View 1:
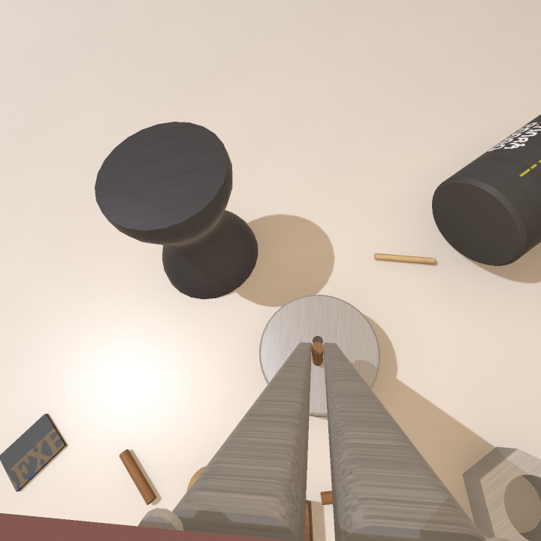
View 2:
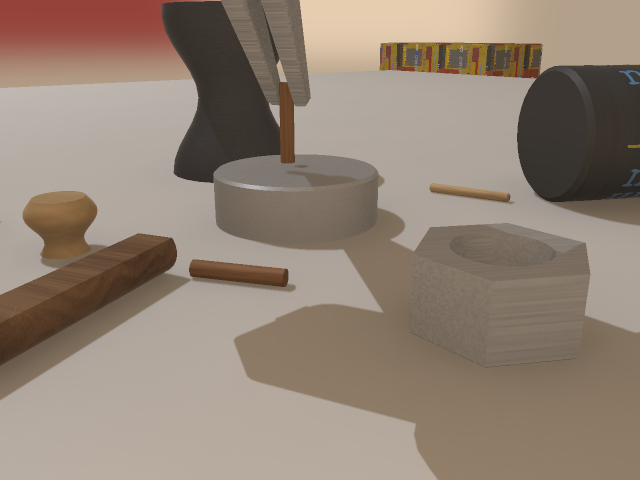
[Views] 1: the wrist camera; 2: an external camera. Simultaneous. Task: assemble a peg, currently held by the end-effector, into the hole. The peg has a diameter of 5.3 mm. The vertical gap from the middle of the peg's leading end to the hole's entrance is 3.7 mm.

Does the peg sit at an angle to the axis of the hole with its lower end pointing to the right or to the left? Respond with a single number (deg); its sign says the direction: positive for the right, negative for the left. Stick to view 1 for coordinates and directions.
0.0
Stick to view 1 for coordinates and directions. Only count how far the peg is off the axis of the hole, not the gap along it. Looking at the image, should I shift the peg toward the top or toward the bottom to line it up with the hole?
Shift it toward the top of the image.
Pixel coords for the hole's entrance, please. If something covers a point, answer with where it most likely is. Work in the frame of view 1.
(317, 341)
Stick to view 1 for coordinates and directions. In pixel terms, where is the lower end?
(317, 360)
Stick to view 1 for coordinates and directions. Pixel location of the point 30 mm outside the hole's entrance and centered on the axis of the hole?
(317, 325)
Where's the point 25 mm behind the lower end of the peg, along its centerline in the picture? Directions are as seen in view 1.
(317, 350)
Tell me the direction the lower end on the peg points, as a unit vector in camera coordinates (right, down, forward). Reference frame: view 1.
[0.13, 0.42, 0.90]
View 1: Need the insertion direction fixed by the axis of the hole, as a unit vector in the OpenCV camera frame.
[0.13, 0.42, 0.90]
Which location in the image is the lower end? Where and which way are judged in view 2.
(287, 162)
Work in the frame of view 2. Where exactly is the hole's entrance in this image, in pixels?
(301, 166)
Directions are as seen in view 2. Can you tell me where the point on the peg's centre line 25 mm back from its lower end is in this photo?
(286, 94)
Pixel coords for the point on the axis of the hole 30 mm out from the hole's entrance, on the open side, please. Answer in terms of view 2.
(300, 88)
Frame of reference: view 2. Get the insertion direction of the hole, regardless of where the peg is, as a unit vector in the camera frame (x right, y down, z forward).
[0.00, 0.95, 0.31]
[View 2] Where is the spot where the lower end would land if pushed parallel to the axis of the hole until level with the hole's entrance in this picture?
(287, 171)
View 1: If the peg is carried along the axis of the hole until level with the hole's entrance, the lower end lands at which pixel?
(317, 362)
